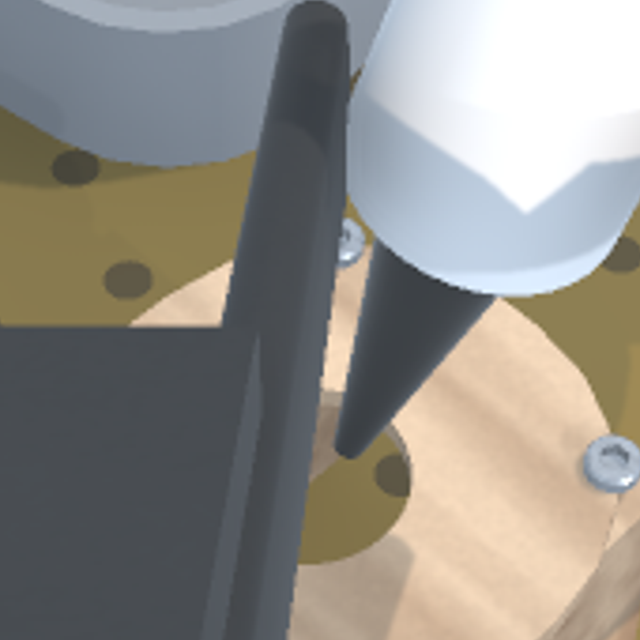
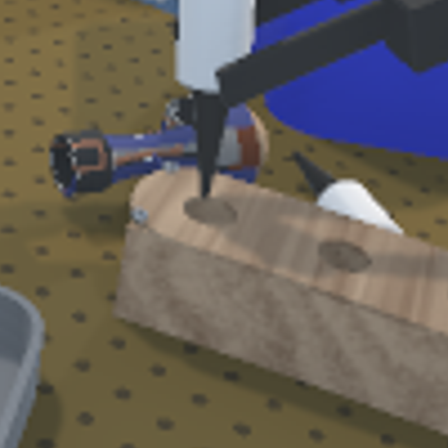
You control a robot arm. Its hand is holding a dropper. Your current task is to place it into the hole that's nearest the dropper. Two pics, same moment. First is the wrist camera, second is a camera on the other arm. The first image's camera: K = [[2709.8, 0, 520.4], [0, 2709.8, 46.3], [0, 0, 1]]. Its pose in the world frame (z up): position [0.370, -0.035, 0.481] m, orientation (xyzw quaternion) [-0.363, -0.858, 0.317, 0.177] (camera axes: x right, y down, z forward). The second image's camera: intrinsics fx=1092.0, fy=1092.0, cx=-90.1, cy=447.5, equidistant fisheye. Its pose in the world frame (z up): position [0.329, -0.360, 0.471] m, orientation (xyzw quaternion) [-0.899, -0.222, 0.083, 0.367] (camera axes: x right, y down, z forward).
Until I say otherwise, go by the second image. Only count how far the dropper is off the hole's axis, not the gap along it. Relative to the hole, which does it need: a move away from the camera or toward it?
toward
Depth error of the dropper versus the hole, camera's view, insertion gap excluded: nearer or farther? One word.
farther
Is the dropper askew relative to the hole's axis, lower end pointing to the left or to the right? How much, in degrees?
right, 7°
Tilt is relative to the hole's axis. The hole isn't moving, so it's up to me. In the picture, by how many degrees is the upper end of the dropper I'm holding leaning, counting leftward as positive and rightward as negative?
7°
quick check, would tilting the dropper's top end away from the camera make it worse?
yes
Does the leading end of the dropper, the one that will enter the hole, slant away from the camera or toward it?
toward
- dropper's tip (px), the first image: [349, 445]
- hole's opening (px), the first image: [307, 473]
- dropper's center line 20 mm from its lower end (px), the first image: [427, 283]
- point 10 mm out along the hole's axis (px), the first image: [309, 392]
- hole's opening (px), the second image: [210, 211]
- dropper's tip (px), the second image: [204, 197]
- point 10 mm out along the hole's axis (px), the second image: [217, 179]
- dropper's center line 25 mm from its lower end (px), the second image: [211, 107]
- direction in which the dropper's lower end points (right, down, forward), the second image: [0.03, 0.84, 0.54]
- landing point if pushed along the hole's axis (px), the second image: [202, 205]
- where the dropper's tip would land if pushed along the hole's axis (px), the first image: [348, 464]
